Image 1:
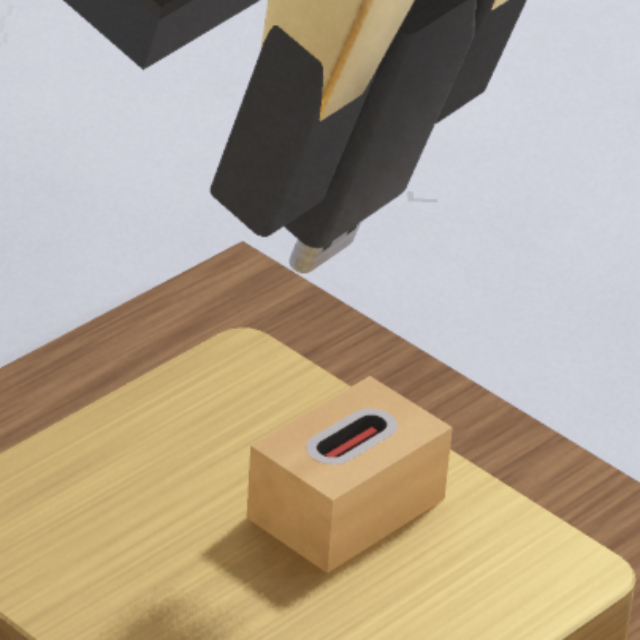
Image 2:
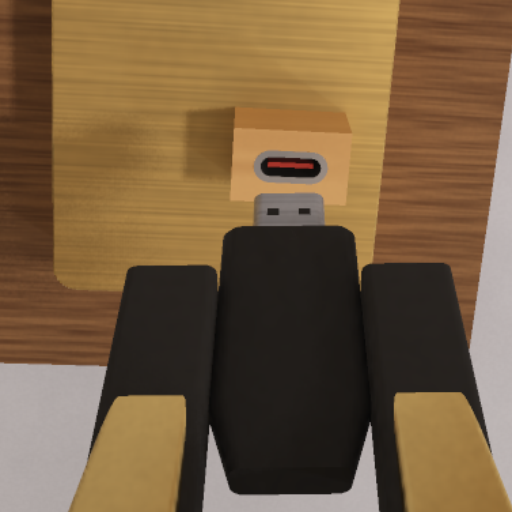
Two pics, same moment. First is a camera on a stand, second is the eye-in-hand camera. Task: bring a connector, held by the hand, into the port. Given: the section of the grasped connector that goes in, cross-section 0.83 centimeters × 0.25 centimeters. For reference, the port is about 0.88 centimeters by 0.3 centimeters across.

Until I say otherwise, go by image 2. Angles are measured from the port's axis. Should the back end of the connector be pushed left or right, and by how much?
Right, 4°
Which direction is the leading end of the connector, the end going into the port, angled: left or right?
right
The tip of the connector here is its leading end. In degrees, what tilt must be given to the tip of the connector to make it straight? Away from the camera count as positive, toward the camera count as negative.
+18°
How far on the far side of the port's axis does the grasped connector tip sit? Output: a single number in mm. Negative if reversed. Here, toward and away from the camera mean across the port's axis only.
-5
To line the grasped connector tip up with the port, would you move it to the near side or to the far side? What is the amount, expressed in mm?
far side, 5 mm
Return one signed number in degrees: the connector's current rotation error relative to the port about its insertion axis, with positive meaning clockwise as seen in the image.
-5
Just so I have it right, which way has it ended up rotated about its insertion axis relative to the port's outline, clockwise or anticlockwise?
Anticlockwise
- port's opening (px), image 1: (352, 436)
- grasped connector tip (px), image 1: (320, 251)
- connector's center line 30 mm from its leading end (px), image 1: (413, 31)
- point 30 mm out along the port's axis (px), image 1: (373, 182)
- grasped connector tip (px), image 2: (288, 199)
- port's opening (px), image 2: (290, 167)
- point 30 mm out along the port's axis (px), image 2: (303, 275)
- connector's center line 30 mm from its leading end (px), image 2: (290, 436)
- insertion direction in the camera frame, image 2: [-0.05, -0.26, 0.96]
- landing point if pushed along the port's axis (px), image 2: (282, 137)
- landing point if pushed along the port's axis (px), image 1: (308, 421)
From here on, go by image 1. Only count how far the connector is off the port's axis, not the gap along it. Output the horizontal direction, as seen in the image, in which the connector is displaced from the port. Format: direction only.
left
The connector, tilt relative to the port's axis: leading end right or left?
left
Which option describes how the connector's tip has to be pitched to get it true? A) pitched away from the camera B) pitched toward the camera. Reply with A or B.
B
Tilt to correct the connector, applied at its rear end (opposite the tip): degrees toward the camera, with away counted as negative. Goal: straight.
-13°
